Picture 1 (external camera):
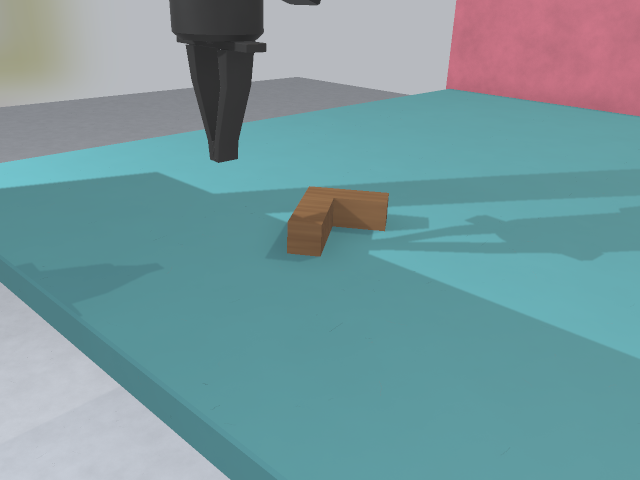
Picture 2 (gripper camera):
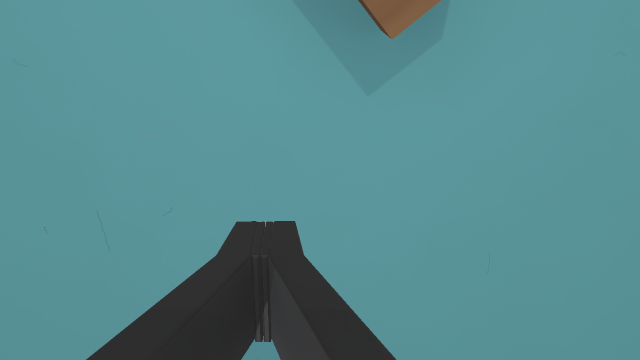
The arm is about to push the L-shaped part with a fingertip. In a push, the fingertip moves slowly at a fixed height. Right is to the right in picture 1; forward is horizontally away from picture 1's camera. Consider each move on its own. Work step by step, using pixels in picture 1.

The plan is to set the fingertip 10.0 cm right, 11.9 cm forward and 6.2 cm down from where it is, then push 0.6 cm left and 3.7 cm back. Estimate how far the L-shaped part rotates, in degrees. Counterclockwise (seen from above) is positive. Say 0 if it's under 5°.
Center of mass: [330, 215]
Path: [339, 190] to [334, 202]
The line of the push goes through the center of mass.
That leaves almost no lever to turn it.
Answer: 0

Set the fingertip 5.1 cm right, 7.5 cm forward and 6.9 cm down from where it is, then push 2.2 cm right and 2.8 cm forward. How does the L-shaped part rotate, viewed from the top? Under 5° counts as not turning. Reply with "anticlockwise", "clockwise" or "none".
Center of mass: [330, 215]
Path: [290, 209] to [314, 200]
Looking along the push, its line passes 3.9 cm left of the center of mass.
Pushing on the left turns it clockwise.
Answer: clockwise

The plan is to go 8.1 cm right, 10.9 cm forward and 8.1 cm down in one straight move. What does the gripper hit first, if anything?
Path of the gripper's tip: [223, 159] to [320, 209]
Height above the table: 8.3 cm to 0.3 cm
After 10.6 cm, a finger hits the L-shaped part at [303, 196].
Answer: The L-shaped part

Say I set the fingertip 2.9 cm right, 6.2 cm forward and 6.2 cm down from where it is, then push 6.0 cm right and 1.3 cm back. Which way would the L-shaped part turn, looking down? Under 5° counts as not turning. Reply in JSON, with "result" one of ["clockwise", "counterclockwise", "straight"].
Center of mass: [330, 215]
Path: [267, 206] to [330, 213]
Looking along the push, its line passes 1.1 cm right of the center of mass.
Pushing on the right turns it counterclockwise.
Answer: {"result": "counterclockwise"}

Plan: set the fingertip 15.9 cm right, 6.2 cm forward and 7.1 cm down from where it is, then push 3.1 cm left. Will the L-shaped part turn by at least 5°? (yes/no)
Center of mass: [330, 215]
Path: [402, 219] to [370, 218]
Looking along the push, its line passes 0.1 cm right of the center of mass.
That leaves almost no lever to turn it.
Answer: no

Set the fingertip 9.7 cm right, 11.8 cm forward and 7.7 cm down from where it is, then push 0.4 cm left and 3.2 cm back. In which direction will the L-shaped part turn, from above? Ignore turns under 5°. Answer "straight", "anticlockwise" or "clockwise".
Center of mass: [330, 215]
Path: [335, 204] to [332, 215]
The line of the push goes through the center of mass.
That leaves almost no lever to turn it.
Answer: straight
